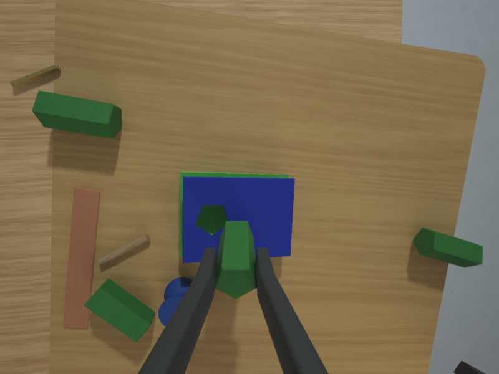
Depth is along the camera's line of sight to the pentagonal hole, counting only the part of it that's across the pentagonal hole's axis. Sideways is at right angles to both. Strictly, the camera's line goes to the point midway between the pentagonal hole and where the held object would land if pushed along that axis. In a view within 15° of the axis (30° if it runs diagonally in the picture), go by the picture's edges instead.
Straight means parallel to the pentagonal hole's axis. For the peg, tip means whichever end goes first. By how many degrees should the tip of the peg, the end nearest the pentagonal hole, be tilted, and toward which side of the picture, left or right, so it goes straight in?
19° to the left
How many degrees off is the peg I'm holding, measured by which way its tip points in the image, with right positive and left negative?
19°
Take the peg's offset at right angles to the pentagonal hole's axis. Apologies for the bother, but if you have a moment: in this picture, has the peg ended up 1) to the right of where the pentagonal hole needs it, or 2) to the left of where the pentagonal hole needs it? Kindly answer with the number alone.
1
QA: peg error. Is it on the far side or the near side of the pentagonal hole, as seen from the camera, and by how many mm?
Far side, 17.0 mm
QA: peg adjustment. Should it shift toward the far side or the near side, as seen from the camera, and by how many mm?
Near side, 17.0 mm
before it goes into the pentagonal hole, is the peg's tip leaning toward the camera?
yes
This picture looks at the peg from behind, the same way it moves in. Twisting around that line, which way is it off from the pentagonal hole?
Counterclockwise.
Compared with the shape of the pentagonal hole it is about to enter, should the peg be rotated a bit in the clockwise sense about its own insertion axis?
Yes
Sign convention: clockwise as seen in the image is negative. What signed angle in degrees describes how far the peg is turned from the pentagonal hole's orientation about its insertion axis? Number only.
3
